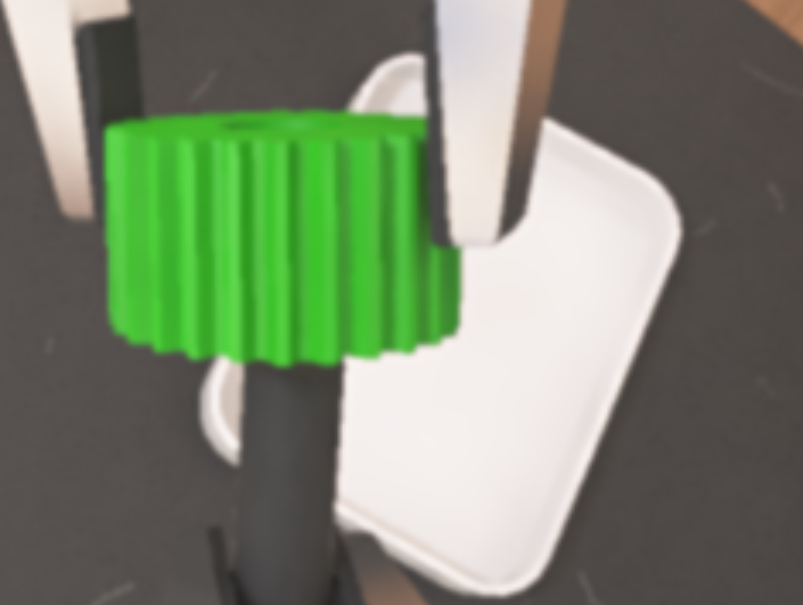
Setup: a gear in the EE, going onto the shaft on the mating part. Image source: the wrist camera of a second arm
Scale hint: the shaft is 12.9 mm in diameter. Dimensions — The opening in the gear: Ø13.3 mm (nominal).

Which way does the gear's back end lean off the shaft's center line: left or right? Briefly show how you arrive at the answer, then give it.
Leading end at (282, 319)
20 mm back along its center line: (280, 136)
If it were straight, that would be at (293, 137)
The difference has a component of 12.7 px left
At about 9.49 px/mm, that's 12.7 / 9.49 = 1.3 mm
Its back end leans asin(1.3 / 20) = 4° that way, so its leading end points right
So: left
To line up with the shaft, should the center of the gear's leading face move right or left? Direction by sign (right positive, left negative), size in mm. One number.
1.7
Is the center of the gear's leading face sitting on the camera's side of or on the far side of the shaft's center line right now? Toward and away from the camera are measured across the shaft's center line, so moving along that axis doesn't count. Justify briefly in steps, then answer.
Leading end at (282, 319), shaft at (294, 359)
Gap along the axis ≈ 11.0 mm
Pushed straight on, it lands at (276, 415)
Its miss has a component of 57.3 px towards the camera
Scale that way ≈ 2.63 px/mm
Offset = 57.3 / 2.63 = 21.8 mm
So: camera's side
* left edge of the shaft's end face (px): (243, 355)
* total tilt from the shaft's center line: 4°
